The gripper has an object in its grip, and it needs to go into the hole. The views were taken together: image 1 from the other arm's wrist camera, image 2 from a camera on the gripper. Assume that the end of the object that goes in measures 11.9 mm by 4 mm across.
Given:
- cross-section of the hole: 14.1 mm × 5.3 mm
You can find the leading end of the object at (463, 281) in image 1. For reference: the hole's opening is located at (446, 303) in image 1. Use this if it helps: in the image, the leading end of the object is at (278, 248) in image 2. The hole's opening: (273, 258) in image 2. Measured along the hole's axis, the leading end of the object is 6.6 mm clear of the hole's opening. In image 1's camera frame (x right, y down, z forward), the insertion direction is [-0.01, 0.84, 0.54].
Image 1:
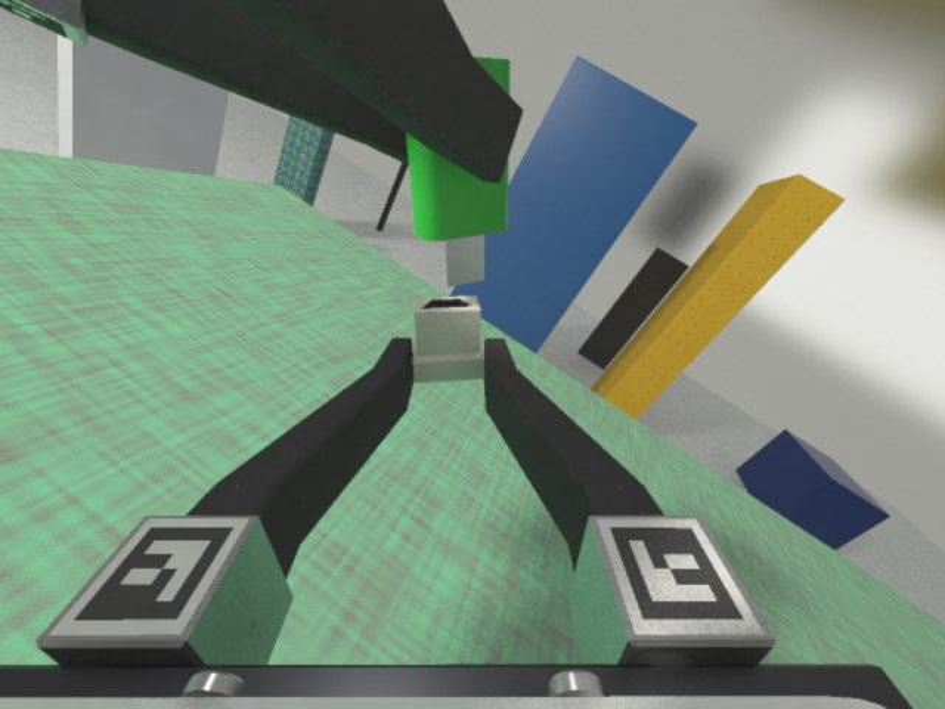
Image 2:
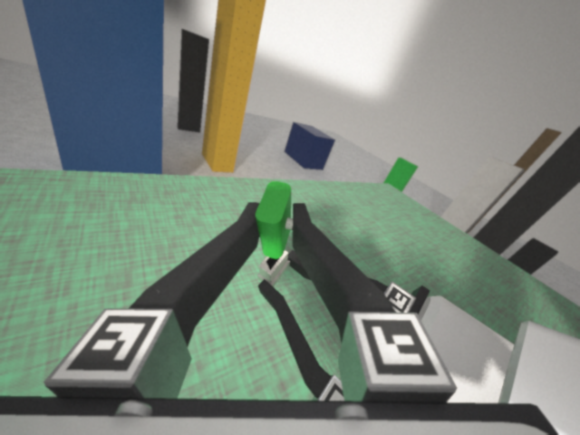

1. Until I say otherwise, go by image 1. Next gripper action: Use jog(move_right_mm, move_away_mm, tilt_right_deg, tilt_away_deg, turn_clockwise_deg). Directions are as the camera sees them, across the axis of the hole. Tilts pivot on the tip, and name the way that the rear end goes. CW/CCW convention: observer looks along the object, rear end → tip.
jog(-5.1, -0.5, 2, -2, 20)
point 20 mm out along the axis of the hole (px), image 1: (444, 235)
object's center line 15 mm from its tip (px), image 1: (461, 228)
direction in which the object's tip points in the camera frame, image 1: [0.02, 0.86, 0.52]
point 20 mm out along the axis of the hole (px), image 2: (273, 245)
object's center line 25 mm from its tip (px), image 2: (276, 229)
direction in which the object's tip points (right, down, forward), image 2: [-0.01, 0.55, 0.84]
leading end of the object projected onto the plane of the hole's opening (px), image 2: (278, 253)
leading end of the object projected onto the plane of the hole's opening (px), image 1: (463, 302)

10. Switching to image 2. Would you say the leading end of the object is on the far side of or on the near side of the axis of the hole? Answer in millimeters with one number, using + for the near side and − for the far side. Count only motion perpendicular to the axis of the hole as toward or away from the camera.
-4.1

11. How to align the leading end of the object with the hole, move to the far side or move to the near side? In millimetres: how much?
near side, 4.1 mm

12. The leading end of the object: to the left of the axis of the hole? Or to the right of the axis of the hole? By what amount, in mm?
right, 3.0 mm

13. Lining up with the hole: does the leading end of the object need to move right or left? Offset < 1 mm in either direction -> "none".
left
